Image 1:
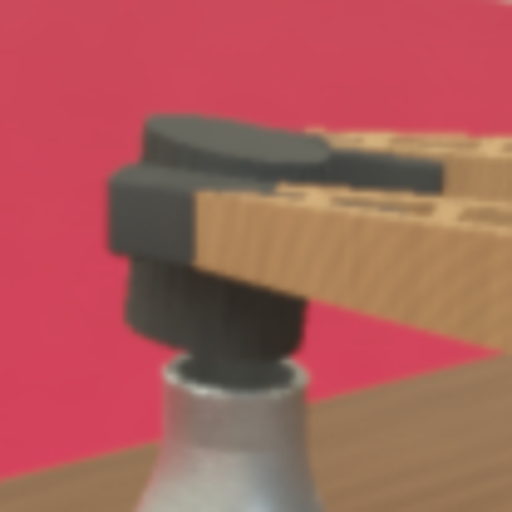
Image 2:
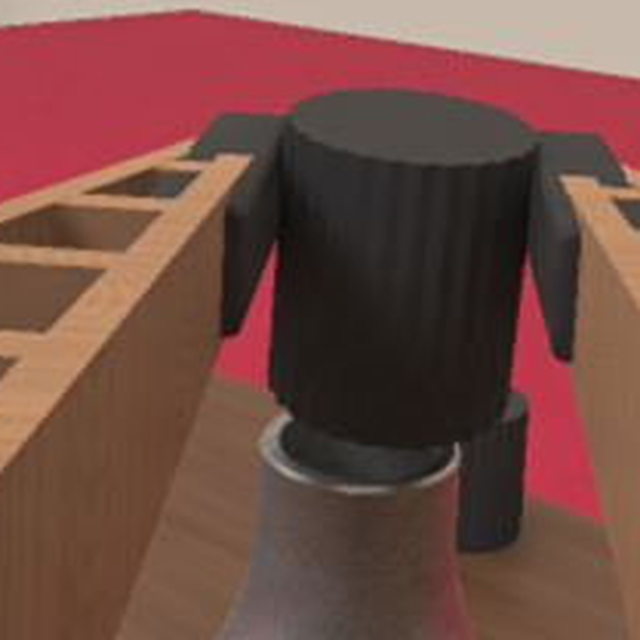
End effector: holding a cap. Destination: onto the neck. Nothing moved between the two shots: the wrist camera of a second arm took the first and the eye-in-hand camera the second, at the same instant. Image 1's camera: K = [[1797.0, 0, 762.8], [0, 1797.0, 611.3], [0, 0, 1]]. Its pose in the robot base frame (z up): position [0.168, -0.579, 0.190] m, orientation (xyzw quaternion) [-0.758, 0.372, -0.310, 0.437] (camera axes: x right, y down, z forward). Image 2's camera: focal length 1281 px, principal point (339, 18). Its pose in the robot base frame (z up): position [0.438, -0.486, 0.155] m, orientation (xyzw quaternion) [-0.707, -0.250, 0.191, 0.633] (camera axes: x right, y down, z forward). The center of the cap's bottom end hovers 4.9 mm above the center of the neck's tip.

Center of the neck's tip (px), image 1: (237, 370)
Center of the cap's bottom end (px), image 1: (214, 332)
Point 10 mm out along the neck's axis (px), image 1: (238, 309)
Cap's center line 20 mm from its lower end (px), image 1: (229, 208)
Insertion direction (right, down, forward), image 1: [-0.15, 0.89, 0.43]
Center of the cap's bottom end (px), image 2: (387, 384)
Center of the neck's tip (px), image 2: (360, 440)
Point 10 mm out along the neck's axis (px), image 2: (364, 353)
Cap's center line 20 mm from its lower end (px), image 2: (403, 218)
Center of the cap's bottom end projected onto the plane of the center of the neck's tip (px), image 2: (385, 425)
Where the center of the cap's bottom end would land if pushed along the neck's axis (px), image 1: (213, 361)
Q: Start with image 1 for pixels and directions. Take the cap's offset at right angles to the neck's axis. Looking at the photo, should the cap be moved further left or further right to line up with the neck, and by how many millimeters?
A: Further right, 3.6 mm
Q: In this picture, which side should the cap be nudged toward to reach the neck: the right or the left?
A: It should be nudged toward the right.
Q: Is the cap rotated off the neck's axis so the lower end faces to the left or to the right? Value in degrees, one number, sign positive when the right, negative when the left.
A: -6
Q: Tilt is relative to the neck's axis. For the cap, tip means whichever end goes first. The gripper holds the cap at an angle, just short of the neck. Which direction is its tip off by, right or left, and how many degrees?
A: Left, 6 degrees
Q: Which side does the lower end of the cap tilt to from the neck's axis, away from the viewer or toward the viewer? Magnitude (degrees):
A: Toward, 1°
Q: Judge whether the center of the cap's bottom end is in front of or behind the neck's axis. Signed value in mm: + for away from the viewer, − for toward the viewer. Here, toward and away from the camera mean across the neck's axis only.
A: 3.6
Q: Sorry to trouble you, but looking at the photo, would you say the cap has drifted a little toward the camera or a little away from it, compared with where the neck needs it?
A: away
